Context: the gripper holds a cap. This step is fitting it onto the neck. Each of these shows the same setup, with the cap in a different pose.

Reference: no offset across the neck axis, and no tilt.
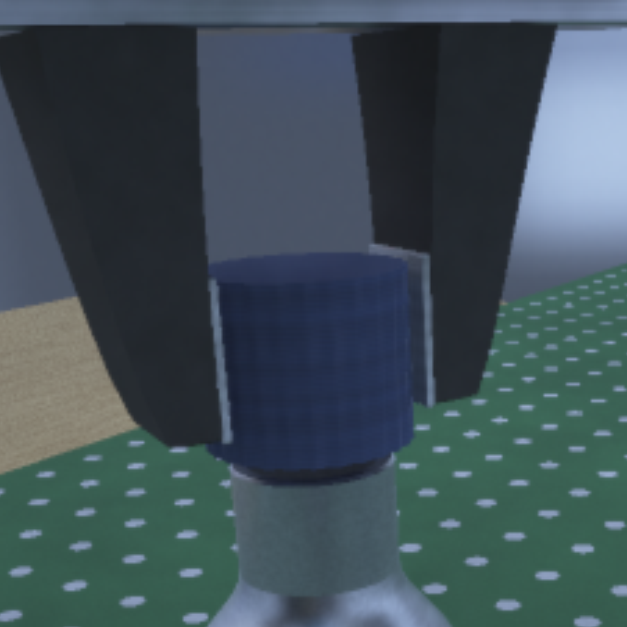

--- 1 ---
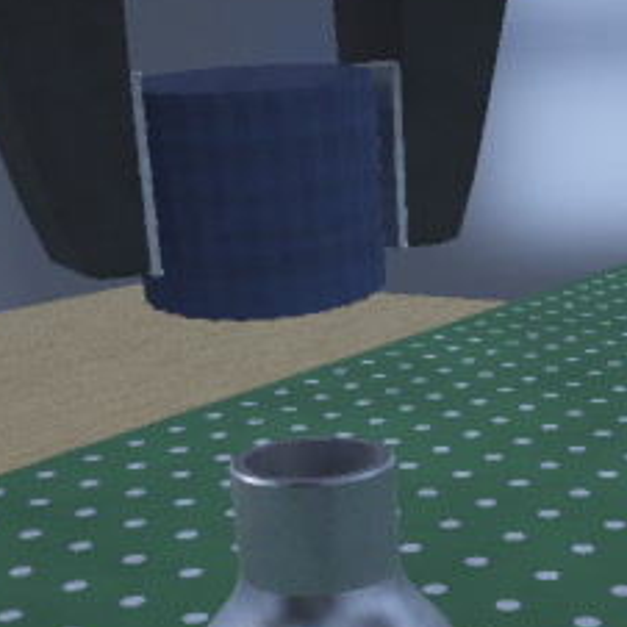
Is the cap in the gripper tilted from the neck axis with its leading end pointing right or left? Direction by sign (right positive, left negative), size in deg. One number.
1

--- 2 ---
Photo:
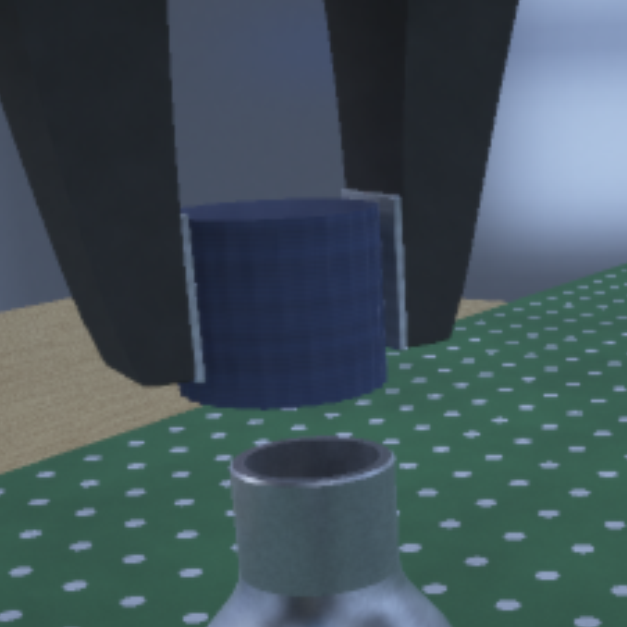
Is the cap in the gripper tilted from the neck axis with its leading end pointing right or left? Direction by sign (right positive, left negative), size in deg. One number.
0

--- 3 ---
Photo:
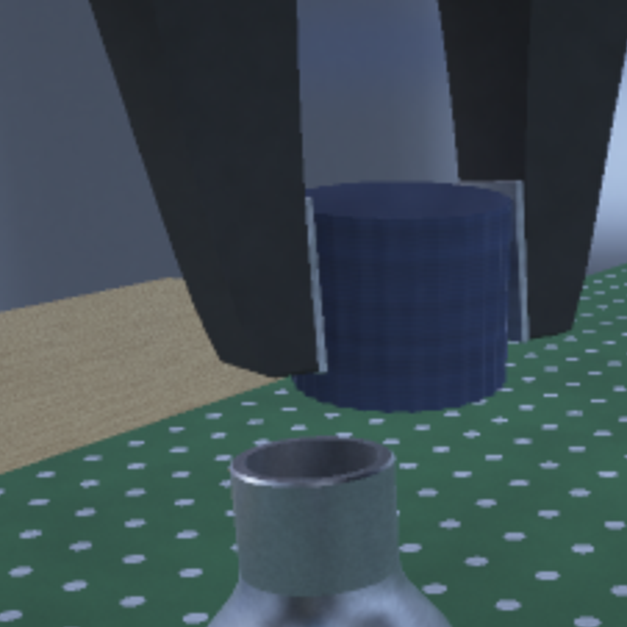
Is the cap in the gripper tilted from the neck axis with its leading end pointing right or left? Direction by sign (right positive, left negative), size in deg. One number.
-2

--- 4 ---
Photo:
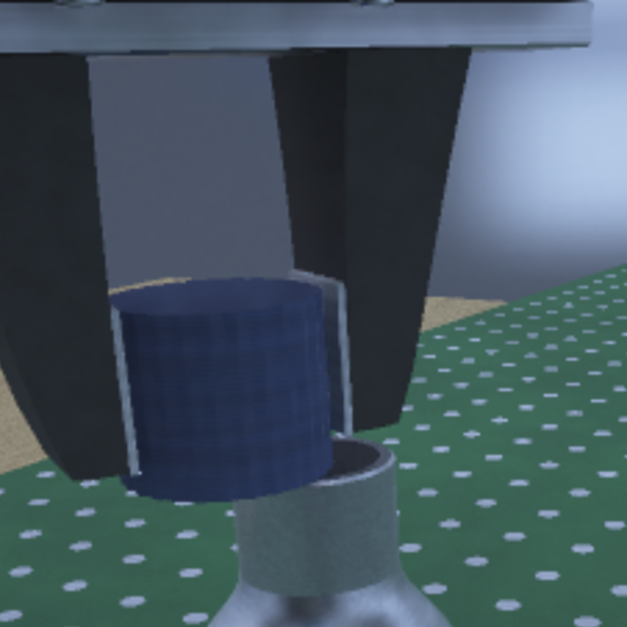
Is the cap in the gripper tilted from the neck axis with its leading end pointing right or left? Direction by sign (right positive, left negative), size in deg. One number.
0
